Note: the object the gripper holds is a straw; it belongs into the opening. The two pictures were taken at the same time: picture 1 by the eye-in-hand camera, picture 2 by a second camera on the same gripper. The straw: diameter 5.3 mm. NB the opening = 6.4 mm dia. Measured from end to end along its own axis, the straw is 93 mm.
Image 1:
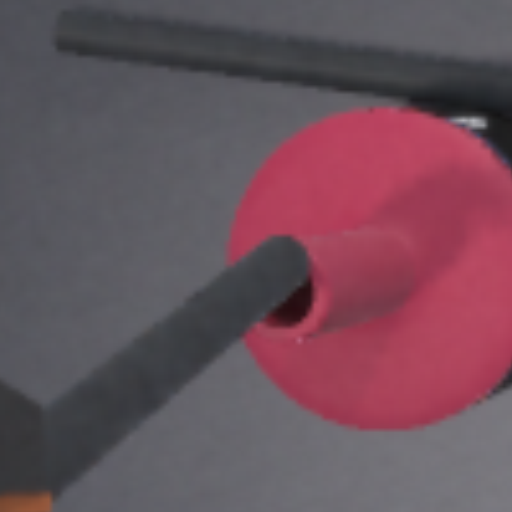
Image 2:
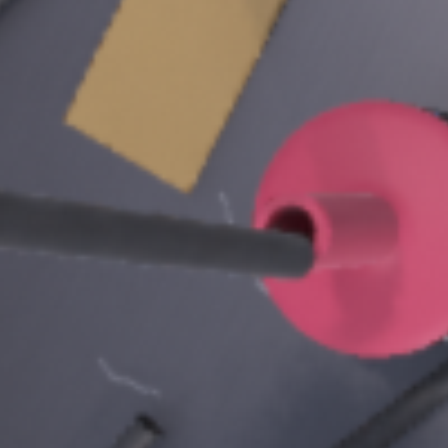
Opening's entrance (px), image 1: (281, 293)
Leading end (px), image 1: (282, 263)
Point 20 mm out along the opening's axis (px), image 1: (208, 310)
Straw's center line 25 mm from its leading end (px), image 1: (200, 329)
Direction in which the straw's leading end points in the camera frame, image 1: [0.22, -0.27, 0.94]
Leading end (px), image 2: (294, 257)
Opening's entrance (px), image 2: (290, 232)
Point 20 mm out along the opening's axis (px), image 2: (229, 234)
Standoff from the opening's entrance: 2.9 mm
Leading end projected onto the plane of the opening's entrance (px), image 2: (302, 256)
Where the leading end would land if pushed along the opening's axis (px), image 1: (291, 261)

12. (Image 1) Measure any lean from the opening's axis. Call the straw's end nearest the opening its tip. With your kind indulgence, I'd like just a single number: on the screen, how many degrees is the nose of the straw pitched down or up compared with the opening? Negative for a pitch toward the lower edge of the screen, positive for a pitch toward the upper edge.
+9°

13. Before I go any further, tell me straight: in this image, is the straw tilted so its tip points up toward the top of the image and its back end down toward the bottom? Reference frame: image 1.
Yes

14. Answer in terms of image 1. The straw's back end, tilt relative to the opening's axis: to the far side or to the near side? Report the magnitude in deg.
0 deg

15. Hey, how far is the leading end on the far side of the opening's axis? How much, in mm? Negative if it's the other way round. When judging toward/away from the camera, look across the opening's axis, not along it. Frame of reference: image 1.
-1.6

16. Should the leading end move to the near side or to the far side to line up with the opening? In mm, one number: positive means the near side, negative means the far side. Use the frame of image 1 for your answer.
-1.6
